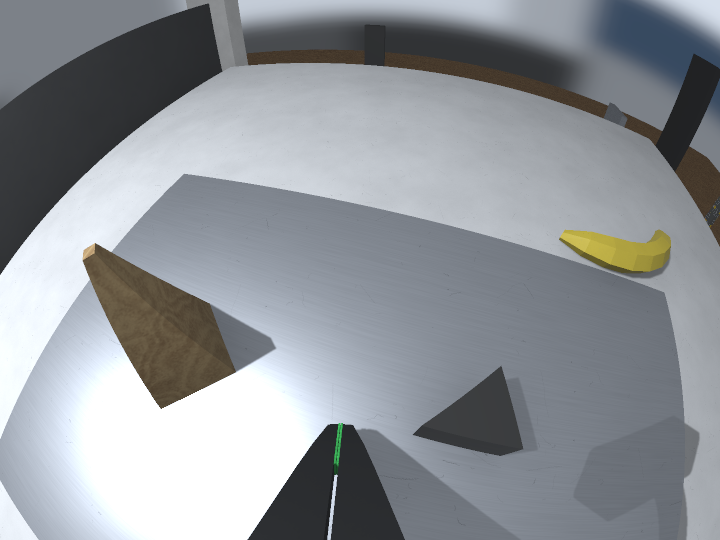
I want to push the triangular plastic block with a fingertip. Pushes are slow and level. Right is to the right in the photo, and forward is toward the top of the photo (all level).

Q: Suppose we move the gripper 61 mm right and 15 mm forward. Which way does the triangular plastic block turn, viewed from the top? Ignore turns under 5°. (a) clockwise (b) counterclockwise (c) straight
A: a

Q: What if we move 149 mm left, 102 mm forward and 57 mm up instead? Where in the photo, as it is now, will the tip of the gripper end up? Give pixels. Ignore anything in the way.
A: [101, 196]

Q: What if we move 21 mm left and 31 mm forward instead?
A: [299, 363]
